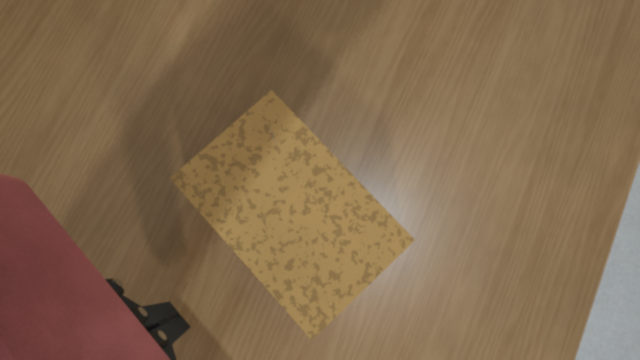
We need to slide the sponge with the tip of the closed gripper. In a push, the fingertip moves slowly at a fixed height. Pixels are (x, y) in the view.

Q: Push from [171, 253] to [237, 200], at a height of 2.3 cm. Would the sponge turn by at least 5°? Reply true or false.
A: true
